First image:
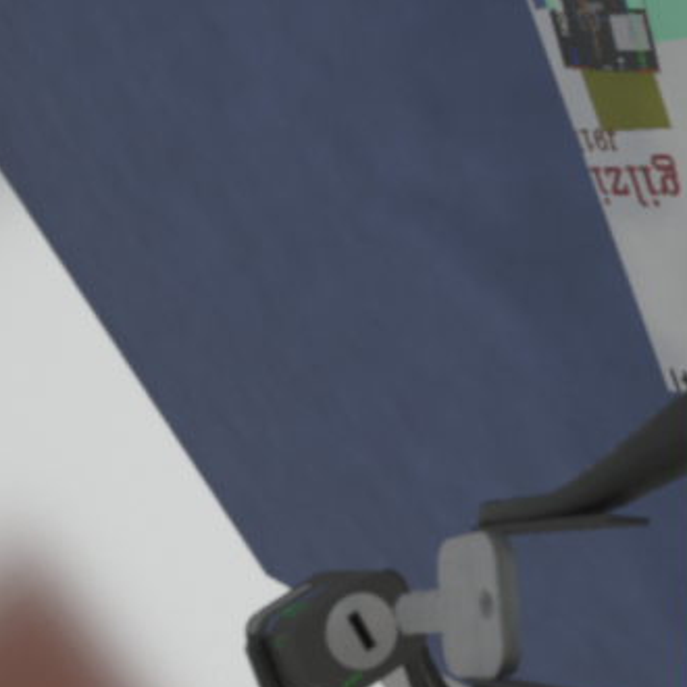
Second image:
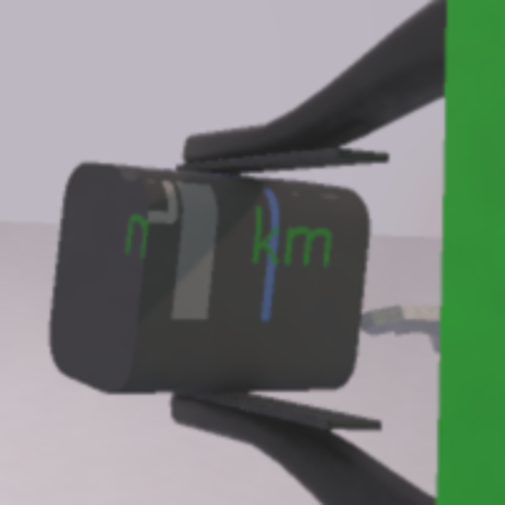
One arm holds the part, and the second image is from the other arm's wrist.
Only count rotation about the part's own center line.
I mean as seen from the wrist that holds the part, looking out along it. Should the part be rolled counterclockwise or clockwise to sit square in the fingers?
Clockwise
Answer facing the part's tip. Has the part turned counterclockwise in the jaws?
No
